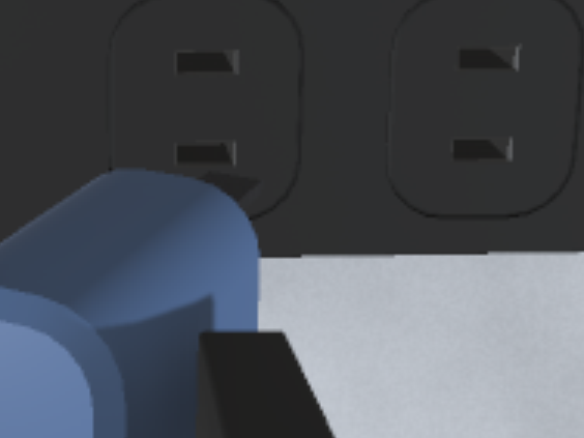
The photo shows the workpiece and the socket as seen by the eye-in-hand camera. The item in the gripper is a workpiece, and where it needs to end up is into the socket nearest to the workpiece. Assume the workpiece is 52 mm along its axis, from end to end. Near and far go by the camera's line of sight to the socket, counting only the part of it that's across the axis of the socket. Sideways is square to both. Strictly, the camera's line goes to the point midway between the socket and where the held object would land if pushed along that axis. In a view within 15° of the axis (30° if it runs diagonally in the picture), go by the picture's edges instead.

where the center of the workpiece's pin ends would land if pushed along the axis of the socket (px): (206, 153)
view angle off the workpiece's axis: 29.0 degrees
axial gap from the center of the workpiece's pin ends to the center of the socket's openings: 27.9 mm
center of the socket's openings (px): (205, 109)

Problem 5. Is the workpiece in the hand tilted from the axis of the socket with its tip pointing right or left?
right
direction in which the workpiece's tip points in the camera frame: [0.45, -0.19, 0.87]

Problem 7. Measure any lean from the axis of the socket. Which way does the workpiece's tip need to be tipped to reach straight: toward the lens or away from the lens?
Toward the lens, by 11.1°.

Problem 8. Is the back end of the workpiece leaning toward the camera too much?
Yes
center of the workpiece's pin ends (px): (234, 234)
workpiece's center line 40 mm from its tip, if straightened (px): (299, 420)

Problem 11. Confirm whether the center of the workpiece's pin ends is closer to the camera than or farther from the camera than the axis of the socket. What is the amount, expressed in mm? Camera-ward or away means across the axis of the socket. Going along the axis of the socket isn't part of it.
farther, 5.9 mm

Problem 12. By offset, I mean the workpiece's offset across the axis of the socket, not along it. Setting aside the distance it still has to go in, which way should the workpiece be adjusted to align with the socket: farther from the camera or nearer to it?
Nearer
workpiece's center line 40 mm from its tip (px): (71, 390)
